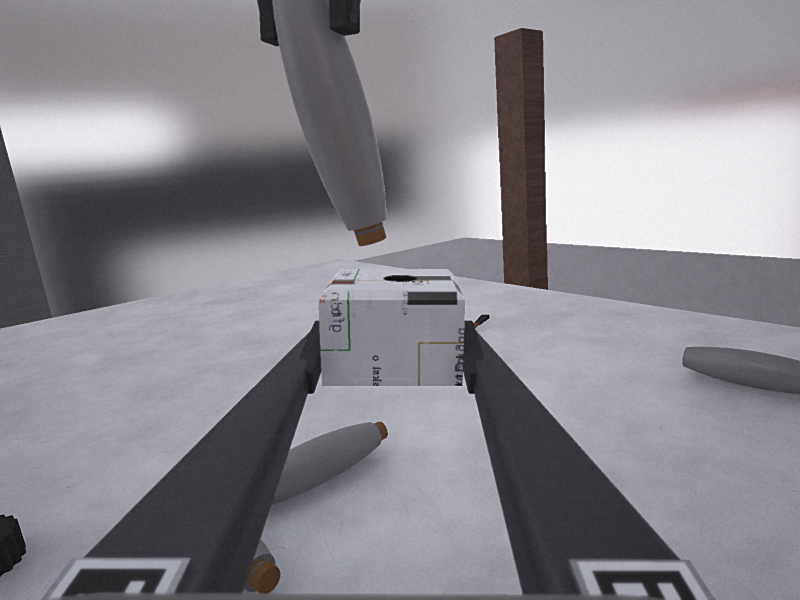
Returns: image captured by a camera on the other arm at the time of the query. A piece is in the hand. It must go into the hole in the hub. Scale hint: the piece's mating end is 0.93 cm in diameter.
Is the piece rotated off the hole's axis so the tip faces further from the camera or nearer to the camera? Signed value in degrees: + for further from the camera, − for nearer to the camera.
1.4

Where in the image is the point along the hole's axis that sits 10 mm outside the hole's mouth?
[400, 247]

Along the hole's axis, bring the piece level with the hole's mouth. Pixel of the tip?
[373, 279]

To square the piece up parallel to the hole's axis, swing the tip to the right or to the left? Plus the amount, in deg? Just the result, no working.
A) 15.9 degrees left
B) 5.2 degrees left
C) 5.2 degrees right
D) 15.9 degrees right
A

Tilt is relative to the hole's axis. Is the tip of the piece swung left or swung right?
It's swung right.

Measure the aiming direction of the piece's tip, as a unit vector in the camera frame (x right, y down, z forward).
[0.28, 0.92, 0.27]

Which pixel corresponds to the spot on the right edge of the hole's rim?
[416, 278]

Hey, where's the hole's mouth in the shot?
[400, 278]

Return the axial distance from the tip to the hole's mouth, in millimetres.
12.0

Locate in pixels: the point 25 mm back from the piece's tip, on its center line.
[348, 162]
